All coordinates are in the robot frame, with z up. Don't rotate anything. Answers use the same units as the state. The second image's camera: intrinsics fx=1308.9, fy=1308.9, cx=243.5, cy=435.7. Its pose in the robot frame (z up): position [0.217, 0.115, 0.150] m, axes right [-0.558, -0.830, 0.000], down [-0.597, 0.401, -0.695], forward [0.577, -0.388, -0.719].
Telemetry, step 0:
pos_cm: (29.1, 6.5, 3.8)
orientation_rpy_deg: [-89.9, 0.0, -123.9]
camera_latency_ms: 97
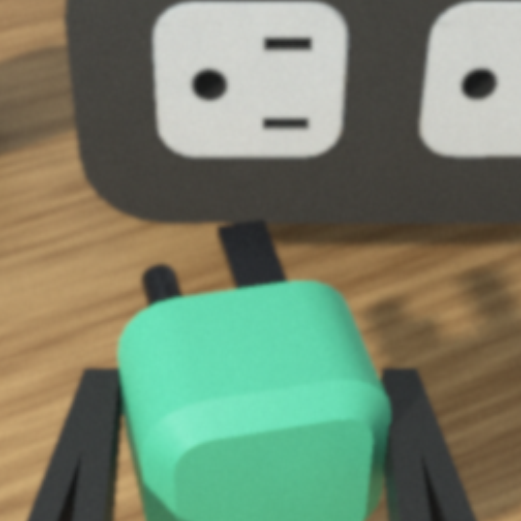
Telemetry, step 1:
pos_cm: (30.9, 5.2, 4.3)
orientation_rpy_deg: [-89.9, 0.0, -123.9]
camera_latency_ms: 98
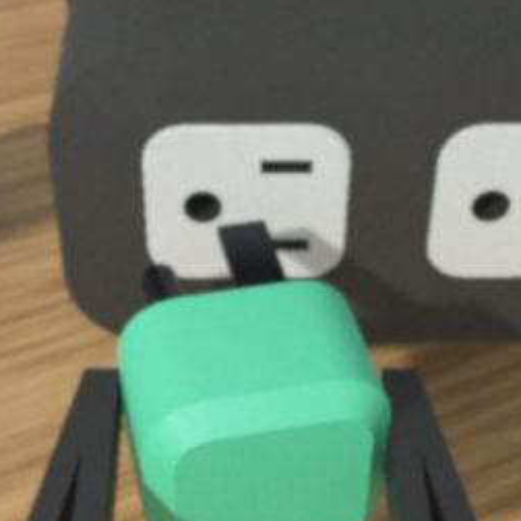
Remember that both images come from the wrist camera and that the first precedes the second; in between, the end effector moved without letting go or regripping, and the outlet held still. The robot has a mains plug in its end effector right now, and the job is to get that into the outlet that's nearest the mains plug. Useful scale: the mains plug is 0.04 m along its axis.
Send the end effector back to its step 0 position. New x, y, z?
(29.1, 6.5, 3.8)
